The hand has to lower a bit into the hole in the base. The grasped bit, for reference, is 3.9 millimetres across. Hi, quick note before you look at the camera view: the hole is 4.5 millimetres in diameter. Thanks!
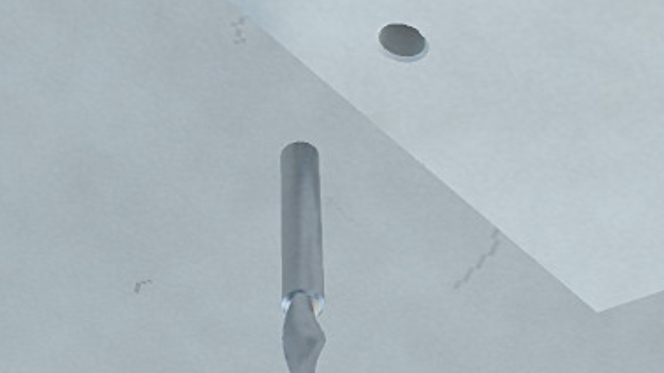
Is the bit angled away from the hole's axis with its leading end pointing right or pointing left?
left

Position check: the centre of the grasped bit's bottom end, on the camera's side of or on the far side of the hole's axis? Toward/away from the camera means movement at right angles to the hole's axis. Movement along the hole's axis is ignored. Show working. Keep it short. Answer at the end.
Leading end at [299, 154], hole at [401, 43]
Gap along the axis ≈ 3.5 mm
Pushed straight in, it lands at [308, 129]
Its miss has a component of 109.2 px away from the camera
Scale that way ≈ 6.57 px/mm
Offset = 109.2 / 6.57 = 16.6 mm
Final answer: far side

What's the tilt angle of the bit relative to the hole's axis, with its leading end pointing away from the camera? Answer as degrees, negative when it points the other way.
16
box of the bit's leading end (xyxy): [280, 139, 319, 170]
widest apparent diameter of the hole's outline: 48 px
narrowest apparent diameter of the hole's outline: 32 px
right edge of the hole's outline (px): [424, 49]
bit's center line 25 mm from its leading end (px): [303, 322]
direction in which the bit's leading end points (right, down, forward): [0.02, -0.63, 0.78]
